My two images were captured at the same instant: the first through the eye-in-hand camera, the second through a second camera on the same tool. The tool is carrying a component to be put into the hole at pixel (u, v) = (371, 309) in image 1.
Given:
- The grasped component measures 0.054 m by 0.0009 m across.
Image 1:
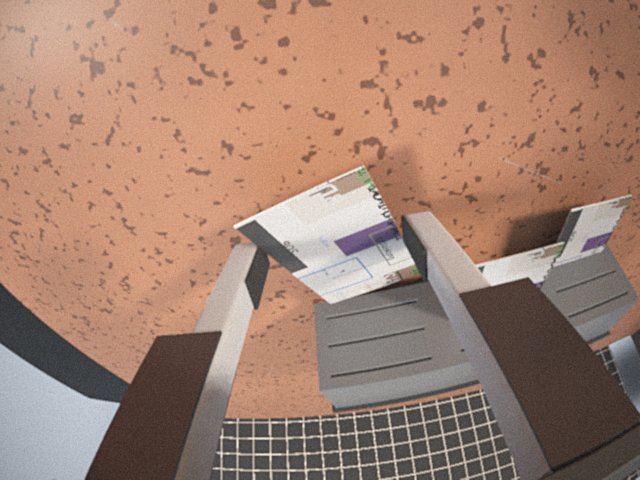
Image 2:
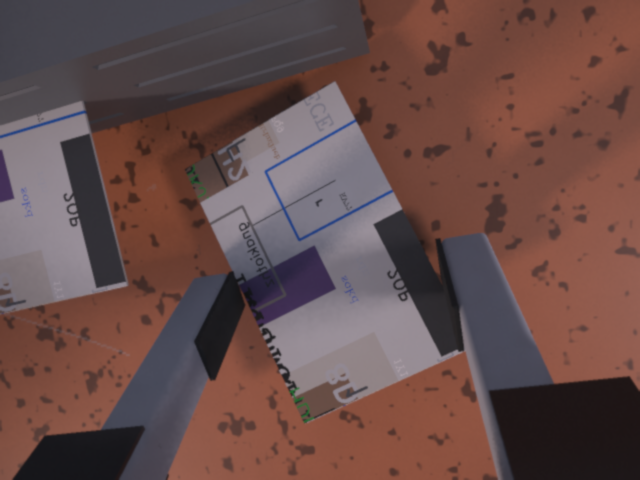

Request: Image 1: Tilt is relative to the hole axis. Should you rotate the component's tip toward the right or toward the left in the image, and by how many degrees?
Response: Toward the left, 14.8°
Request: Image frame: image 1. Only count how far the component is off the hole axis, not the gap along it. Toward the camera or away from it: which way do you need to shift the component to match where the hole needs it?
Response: Toward
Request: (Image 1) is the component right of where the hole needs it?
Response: yes
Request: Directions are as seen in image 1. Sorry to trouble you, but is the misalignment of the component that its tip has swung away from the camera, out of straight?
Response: Yes
